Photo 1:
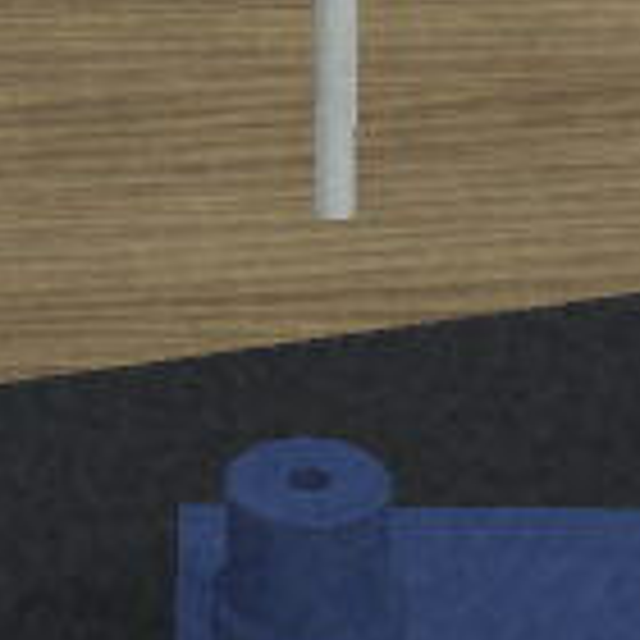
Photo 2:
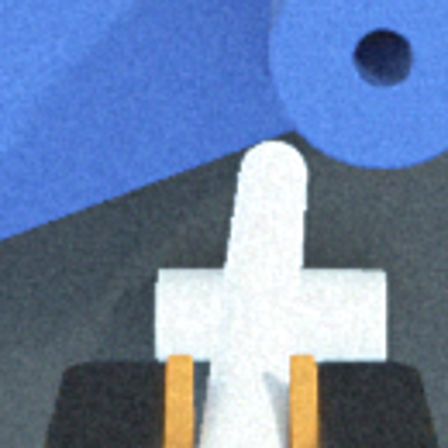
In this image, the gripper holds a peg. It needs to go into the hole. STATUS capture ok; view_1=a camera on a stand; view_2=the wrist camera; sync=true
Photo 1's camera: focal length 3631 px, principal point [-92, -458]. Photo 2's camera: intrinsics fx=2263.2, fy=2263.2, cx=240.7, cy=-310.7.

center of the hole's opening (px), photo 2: [383, 59]
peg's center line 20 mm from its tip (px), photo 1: [335, 49]
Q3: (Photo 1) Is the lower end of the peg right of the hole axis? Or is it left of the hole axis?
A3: right
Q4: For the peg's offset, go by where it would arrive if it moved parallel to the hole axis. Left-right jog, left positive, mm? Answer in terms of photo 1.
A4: 3 mm
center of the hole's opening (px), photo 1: [307, 478]
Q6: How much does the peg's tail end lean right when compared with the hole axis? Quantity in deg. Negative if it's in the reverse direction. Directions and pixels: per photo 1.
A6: 1
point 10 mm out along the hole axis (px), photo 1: [306, 400]
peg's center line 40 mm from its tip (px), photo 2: [246, 425]
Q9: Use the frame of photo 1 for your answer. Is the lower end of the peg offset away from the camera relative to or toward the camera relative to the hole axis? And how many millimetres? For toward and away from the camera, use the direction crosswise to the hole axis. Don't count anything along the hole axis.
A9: away, 8 mm
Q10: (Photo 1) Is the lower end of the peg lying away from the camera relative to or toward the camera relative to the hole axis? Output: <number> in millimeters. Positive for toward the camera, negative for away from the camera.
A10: -8
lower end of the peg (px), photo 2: [273, 174]
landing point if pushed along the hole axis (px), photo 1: [336, 441]
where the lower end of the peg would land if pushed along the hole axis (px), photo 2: [275, 55]
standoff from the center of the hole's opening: 30 mm
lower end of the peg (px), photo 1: [334, 211]
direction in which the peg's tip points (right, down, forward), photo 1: [0.02, 0.97, 0.26]
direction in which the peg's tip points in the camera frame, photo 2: [0.05, -0.12, 0.99]
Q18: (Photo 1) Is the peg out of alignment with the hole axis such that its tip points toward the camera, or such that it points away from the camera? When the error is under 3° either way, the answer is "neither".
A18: neither
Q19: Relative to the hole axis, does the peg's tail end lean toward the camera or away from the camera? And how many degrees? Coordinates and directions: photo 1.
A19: away, 1°
